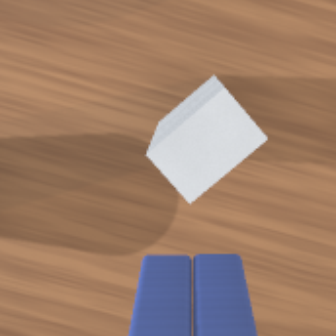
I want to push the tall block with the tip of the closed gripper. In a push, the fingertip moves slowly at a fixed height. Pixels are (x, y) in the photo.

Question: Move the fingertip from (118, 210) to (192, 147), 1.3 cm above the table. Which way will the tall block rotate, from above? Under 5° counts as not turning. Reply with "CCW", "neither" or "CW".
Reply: CCW
